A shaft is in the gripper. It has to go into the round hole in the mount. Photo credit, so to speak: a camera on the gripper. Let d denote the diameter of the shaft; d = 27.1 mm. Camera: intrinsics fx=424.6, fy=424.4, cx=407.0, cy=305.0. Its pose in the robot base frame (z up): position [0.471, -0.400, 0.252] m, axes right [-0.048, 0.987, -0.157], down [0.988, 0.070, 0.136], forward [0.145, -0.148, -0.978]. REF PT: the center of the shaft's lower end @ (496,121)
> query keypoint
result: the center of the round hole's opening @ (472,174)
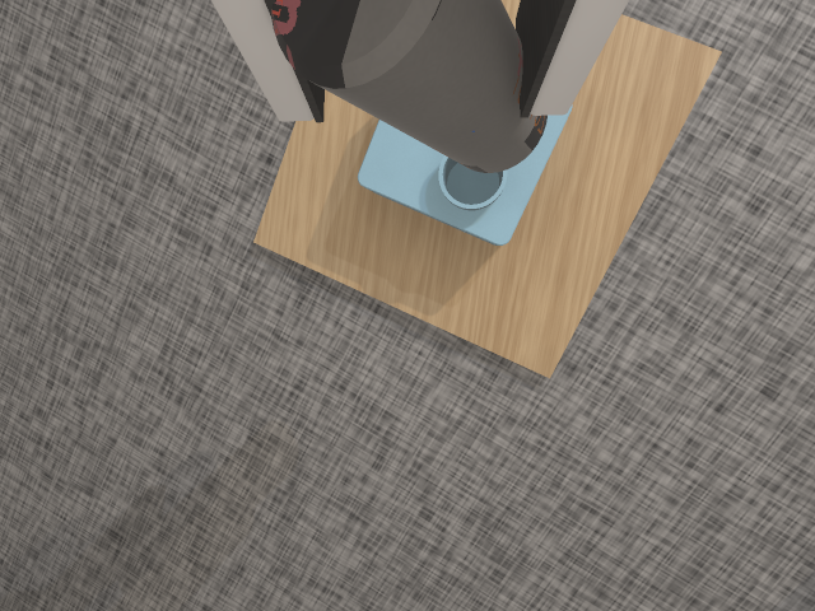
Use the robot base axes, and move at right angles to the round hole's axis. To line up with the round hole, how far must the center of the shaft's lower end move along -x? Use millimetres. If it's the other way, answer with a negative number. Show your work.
Move right ≈ -6.7 mm, along [-0.05, 1.00, 0.00]
Move down in the image ≈ 0.0 mm, along [1.00, 0.05, 0.00]
x: -6.7 × -0.05 + 0.0 × 1.0 = 0.3 mm
Answer: -0.3

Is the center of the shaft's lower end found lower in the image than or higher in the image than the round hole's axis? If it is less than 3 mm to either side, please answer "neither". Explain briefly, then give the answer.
Tip at (496,121), round hole at (472,174)
Gap along the axis ≈ 82.5 mm
Pushed straight in, it lands at (487,173)
Its miss has a component of 0.1 px up in the image
Scale that way ≈ 2.26 px/mm
Offset = 0.1 / 2.26 = 0.0 mm
Answer: neither

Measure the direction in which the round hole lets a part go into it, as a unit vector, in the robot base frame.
[0.00, 0.00, -1.00]

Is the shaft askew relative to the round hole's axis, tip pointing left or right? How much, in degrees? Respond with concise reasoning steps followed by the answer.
Tip at (496,121)
50 mm back along its center line: (413,35)
If it were straight, that would be at (512,25)
The difference has a component of 99.6 px left
At about 6.52 px/mm, that's 99.6 / 6.52 = 15.3 mm
Its top leans asin(15.3 / 50) = 18° that way, so its tip points right
Answer: 18° right

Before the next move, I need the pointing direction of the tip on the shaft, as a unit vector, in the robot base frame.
[0.00, 0.31, -0.95]

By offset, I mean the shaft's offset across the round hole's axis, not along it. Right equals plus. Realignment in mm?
-6.7 mm

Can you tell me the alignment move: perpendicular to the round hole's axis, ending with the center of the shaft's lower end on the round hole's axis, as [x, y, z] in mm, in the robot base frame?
[0.4, -6.7, 0.0]
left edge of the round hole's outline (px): (442,175)
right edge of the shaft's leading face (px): (541,115)
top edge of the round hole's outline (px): (473,143)
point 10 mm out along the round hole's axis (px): (472,170)
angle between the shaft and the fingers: 29°
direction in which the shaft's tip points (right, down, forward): [0.45, -0.11, 0.89]
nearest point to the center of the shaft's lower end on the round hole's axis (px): (470,122)
